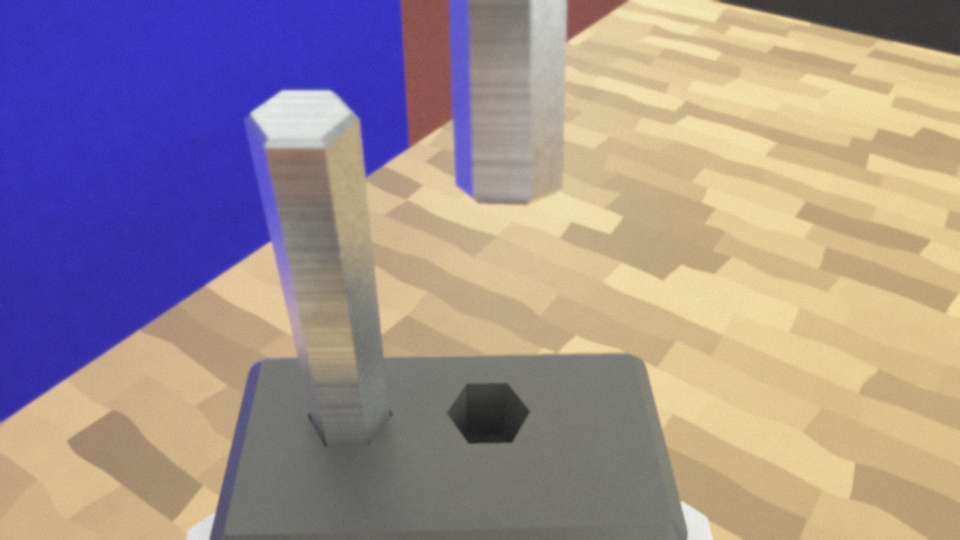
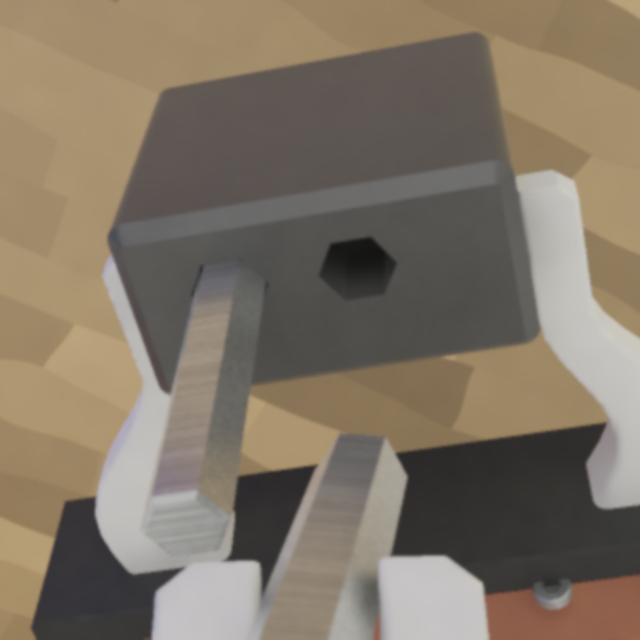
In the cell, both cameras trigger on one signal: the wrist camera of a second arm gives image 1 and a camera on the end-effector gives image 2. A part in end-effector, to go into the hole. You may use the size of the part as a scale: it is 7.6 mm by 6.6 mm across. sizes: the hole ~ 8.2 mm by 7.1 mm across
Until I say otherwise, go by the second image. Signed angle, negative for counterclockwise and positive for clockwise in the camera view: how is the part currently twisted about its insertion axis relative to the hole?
12.2°

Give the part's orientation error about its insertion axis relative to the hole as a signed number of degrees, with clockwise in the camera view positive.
12.2°

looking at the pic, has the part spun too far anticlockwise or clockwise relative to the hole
clockwise

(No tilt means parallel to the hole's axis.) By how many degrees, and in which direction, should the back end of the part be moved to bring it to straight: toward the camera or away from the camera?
20.9°, away from the camera

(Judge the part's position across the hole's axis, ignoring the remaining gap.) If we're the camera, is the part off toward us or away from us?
away from us

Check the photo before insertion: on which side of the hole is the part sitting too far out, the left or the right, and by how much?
The right, 1 mm

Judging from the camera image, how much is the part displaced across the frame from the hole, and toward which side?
1 mm toward the right

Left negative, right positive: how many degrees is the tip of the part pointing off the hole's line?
6.3°

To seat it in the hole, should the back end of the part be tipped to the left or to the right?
right
